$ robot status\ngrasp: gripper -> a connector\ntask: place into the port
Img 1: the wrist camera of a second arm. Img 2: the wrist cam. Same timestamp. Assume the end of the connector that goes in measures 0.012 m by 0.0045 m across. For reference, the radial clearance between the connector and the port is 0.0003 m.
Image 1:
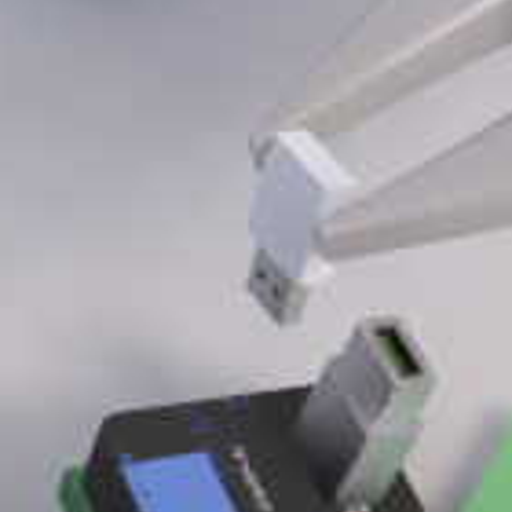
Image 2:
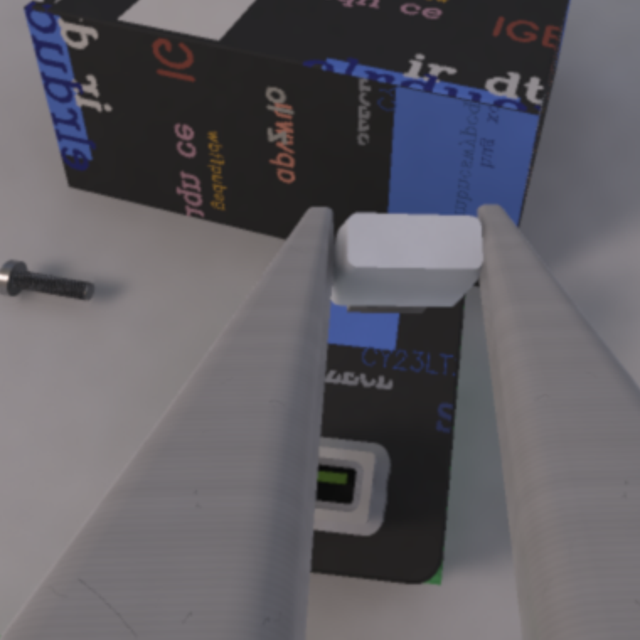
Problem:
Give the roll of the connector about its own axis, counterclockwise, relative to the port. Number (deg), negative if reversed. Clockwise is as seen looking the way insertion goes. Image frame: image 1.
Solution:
7
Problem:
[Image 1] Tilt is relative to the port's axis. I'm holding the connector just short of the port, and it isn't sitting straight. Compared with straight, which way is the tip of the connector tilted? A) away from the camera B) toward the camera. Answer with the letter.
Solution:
B
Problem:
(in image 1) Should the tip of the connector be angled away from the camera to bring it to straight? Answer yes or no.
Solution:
yes
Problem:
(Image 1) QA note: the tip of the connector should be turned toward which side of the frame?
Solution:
Left
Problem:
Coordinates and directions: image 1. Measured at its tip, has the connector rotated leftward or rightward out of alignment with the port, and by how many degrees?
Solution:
Rightward, 6°
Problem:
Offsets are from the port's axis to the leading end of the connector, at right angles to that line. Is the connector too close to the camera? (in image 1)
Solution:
Yes.
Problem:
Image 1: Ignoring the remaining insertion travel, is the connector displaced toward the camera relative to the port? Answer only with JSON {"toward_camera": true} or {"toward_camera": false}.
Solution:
{"toward_camera": true}
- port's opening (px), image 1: [397, 351]
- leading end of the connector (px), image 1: [272, 305]
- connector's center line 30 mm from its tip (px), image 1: [312, 171]
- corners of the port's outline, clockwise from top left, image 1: [372, 328], [394, 325], [423, 373], [401, 377]
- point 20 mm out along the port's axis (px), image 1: [435, 280]
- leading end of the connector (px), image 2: [384, 298]
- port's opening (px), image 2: [314, 481]
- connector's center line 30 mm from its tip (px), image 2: [412, 247]
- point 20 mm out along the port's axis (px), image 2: [299, 479]
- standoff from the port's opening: 9 mm
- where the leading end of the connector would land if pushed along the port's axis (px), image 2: [385, 310]
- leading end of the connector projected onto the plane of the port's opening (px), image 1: [258, 336]
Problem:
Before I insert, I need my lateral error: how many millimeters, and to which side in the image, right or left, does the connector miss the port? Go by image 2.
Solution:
11 mm, right
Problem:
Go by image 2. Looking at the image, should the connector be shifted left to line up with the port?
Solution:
Yes
